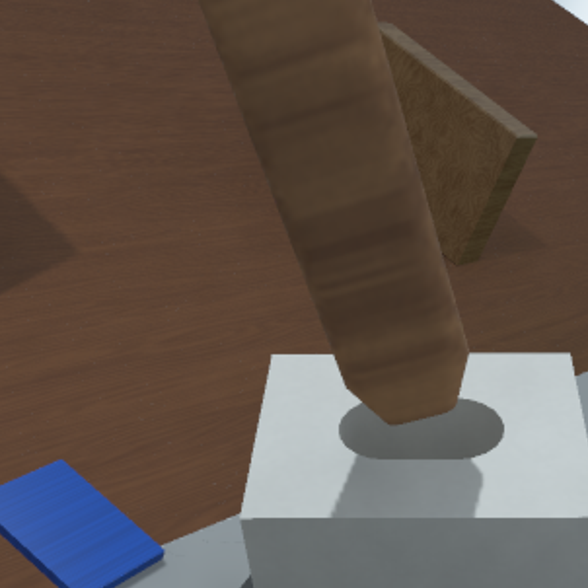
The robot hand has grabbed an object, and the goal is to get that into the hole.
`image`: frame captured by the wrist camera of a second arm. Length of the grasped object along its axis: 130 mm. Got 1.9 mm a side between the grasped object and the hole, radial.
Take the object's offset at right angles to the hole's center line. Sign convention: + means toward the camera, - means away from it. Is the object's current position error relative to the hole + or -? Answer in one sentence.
The error is +.
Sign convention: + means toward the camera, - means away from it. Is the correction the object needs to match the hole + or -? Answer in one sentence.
The correction is -.
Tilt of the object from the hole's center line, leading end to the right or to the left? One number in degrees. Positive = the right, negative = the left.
+16
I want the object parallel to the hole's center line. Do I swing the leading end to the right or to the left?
left
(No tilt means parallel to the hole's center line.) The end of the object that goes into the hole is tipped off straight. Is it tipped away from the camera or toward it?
toward
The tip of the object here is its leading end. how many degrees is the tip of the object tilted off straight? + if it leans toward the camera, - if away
+7°
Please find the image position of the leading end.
(420, 410)
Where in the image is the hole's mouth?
(421, 427)
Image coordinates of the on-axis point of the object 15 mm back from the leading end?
(362, 233)
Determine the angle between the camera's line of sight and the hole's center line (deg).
52
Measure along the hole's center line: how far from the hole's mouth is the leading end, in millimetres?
2 mm
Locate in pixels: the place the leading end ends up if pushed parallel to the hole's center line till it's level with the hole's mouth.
(420, 434)
